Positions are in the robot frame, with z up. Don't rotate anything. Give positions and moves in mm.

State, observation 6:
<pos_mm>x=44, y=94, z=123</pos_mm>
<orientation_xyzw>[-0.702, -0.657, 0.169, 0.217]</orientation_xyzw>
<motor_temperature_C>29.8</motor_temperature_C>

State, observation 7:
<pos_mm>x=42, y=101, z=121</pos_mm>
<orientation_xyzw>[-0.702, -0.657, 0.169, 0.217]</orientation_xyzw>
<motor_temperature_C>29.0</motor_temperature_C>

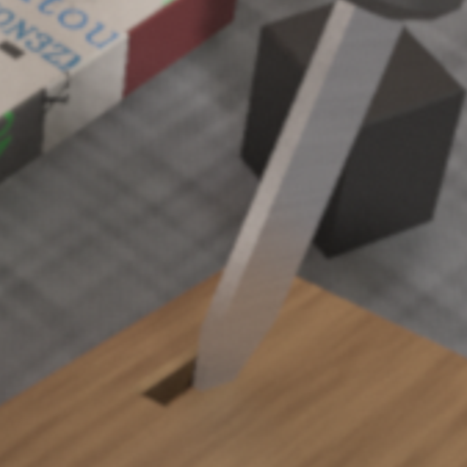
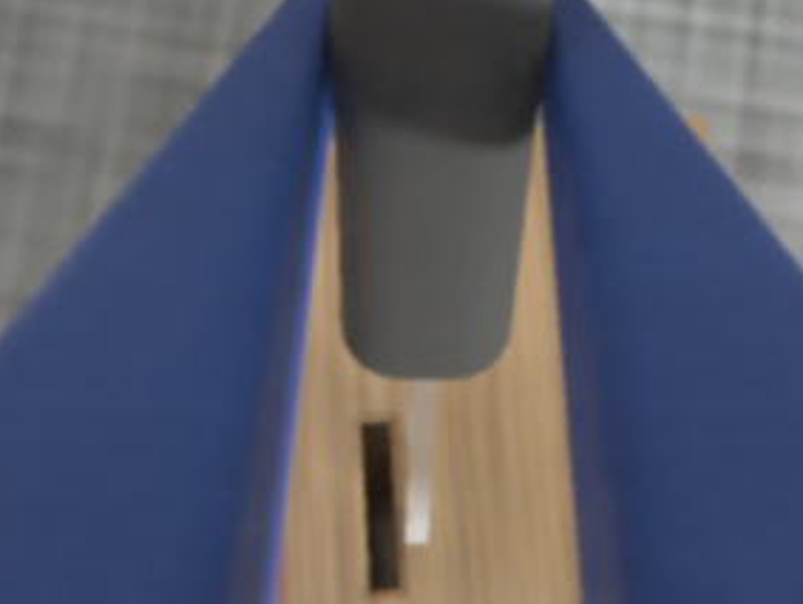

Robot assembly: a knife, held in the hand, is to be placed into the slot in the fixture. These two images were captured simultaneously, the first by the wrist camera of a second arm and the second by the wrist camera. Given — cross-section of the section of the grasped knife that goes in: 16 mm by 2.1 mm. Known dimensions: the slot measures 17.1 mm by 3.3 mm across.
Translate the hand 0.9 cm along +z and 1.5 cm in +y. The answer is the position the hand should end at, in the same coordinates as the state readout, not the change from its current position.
x=42, y=116, z=130

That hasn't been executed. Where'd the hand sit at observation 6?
x=44, y=94, z=123
